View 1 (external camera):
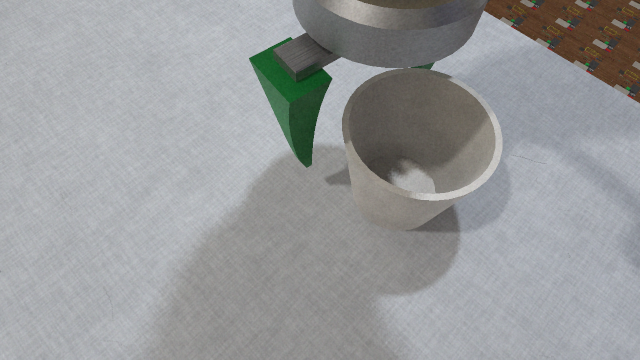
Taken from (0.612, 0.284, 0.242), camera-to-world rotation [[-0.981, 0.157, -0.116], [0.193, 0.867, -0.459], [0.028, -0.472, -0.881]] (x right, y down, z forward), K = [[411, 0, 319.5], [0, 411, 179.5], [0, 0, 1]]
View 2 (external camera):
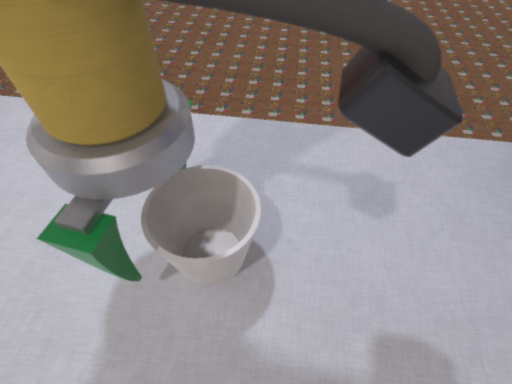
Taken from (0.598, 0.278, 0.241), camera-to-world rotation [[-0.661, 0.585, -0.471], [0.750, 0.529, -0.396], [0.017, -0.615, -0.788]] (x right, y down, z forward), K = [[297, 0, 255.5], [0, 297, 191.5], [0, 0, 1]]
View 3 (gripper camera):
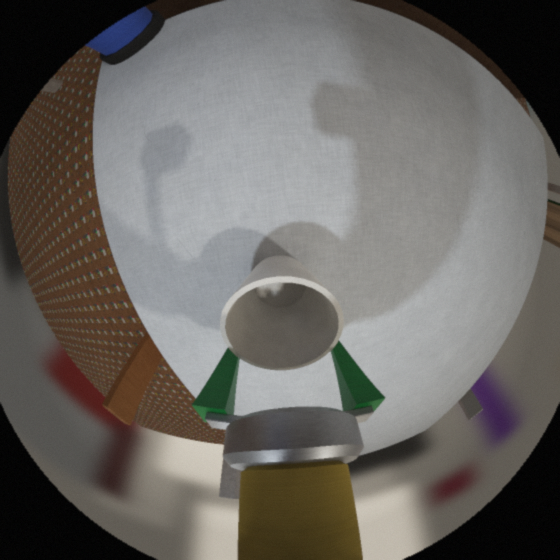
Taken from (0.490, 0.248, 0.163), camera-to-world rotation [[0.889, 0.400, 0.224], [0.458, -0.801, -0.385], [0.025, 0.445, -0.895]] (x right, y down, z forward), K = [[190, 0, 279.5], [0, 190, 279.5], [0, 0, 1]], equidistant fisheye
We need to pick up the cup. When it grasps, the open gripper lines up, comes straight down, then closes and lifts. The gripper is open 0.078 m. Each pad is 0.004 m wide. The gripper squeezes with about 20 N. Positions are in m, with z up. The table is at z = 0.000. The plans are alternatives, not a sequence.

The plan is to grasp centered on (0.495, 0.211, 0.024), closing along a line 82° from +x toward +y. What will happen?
A finger hits the cup on the way in.

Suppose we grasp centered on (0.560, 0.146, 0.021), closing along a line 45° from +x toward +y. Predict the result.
It slips out as the fingers close.
